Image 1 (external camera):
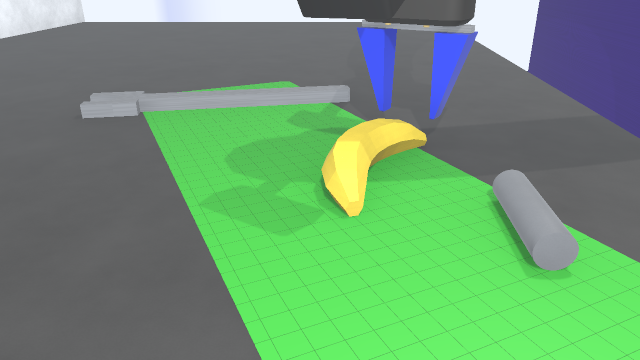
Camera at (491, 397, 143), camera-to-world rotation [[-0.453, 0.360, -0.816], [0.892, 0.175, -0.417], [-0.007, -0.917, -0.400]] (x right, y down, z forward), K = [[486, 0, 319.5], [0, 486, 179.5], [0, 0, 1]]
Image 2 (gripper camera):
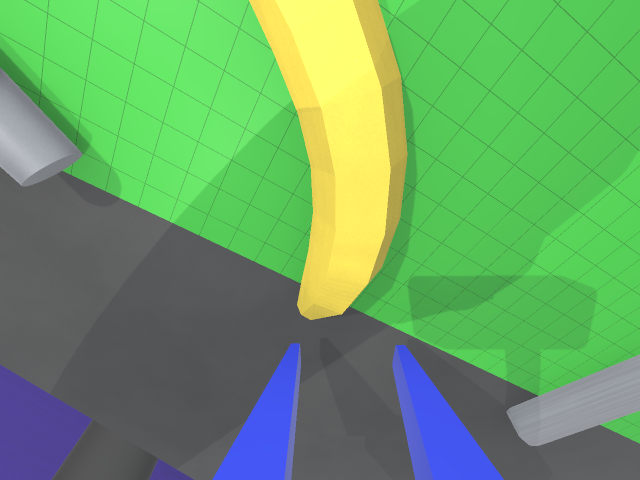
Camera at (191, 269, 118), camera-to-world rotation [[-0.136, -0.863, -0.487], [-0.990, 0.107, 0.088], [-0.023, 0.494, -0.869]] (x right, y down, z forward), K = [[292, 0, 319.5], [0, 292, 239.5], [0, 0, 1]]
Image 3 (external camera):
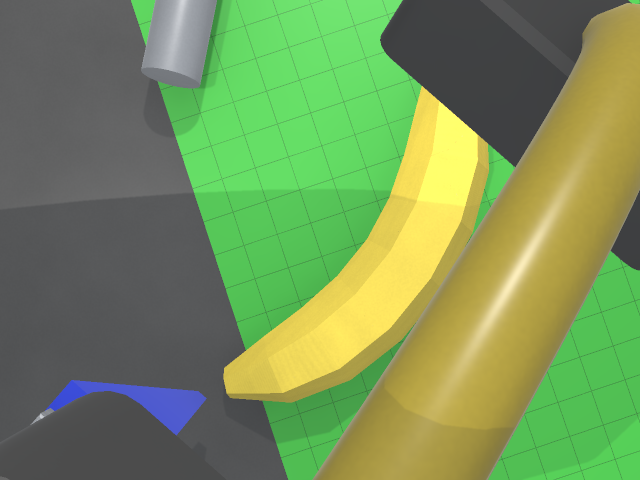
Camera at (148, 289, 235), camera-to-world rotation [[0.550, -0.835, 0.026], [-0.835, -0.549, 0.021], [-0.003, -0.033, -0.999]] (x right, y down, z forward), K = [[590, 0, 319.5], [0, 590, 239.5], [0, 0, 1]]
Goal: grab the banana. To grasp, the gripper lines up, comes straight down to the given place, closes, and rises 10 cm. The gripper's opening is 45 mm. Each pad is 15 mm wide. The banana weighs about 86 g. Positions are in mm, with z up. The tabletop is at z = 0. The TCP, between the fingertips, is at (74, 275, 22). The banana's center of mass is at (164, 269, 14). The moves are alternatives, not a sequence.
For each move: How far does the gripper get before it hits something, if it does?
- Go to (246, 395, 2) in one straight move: About 31 mm
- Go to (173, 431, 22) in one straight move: All the way
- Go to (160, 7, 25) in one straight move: All the way
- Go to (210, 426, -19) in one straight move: About 30 mm
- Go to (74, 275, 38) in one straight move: All the way
